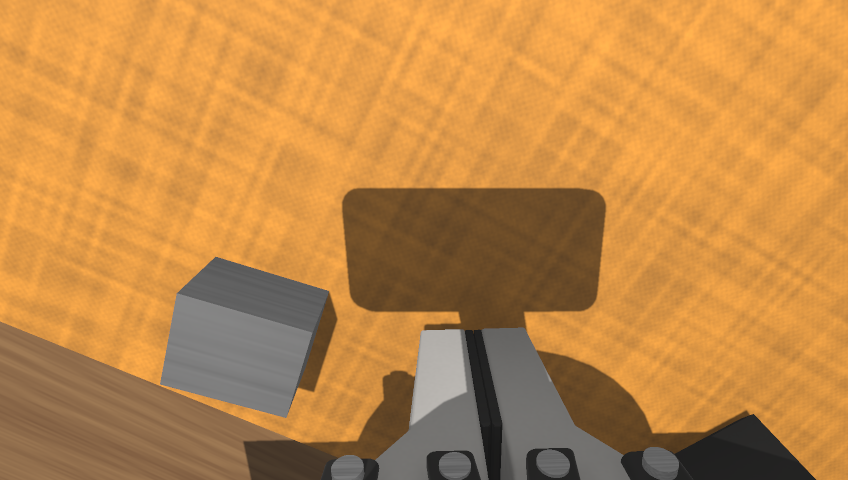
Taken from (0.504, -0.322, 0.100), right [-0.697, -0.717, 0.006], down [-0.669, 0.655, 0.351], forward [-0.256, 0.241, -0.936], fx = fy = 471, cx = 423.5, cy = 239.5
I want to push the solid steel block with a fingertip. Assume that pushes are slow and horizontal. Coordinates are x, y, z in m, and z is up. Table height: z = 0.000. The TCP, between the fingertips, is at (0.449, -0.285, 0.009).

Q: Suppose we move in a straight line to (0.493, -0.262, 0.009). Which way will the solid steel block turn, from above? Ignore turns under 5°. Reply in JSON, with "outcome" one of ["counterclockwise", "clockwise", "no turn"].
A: {"outcome": "counterclockwise"}

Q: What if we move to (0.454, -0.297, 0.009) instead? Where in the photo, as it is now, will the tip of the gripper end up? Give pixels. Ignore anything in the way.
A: (497, 315)
